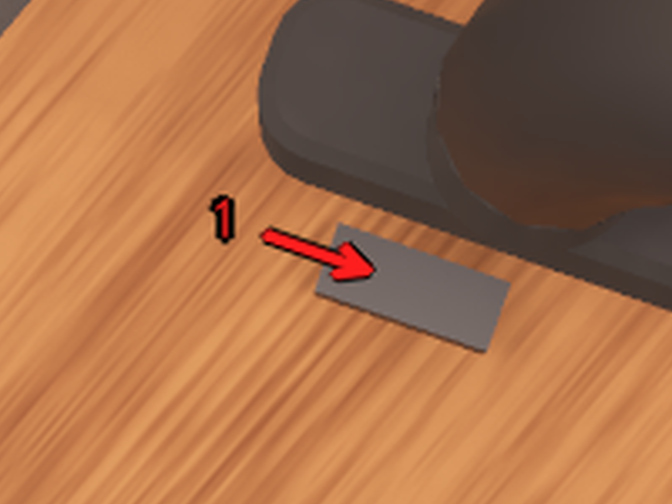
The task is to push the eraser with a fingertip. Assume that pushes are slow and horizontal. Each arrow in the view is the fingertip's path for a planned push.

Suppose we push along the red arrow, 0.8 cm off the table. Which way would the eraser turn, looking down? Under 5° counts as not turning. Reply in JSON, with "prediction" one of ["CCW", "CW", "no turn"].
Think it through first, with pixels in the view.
The push goes from (267, 235) to (366, 270).
In the view, it goes mostly right.
The center of mass is at (411, 289).
The push's line passes through the center of mass.
Pushing right, through the center of mass, slides it with almost no turn.
Answer: {"prediction": "no turn"}
